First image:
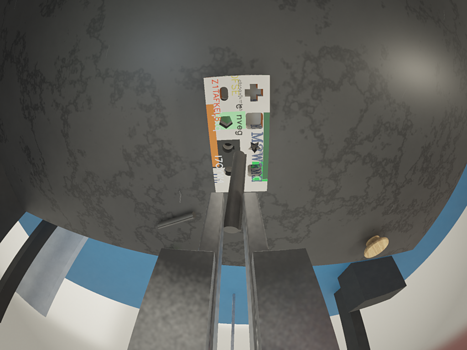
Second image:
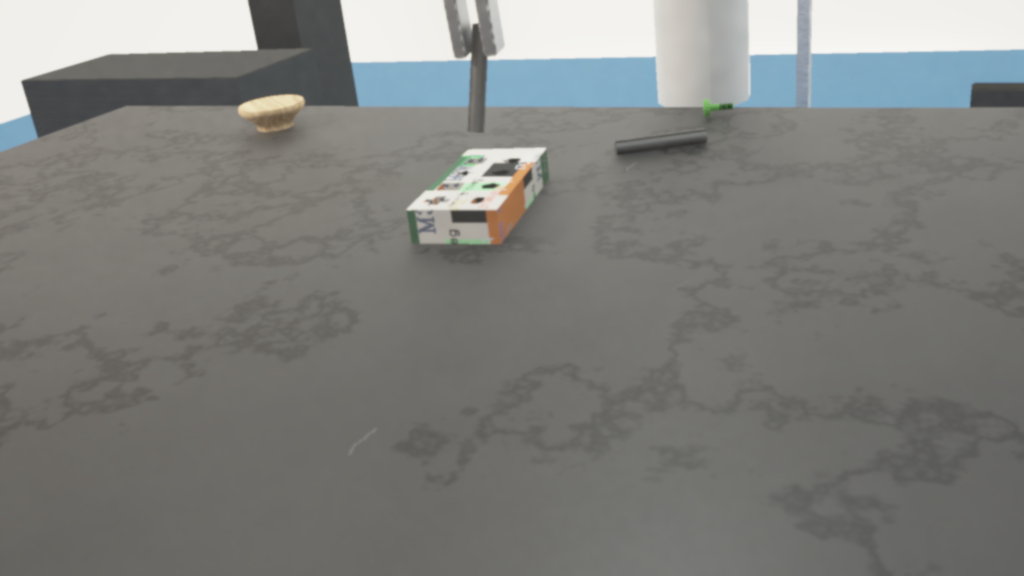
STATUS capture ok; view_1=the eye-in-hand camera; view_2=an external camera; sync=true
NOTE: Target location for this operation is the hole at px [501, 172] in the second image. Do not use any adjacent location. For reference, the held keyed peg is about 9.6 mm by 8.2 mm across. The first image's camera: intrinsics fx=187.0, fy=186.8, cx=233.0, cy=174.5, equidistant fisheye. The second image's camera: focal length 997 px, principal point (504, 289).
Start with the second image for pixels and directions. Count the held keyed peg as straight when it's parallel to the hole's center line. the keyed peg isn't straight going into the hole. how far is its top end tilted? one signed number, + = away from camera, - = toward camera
+13°
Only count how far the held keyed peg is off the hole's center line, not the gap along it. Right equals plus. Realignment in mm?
11.4 mm
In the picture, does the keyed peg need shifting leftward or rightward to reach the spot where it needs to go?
It needs shifting rightward.
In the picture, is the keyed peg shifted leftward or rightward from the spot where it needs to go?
It's shifted leftward.
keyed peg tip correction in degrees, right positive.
9
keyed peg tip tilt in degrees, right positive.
-9
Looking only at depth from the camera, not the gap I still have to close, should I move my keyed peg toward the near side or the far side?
Toward the far side.
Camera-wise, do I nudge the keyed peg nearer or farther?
farther
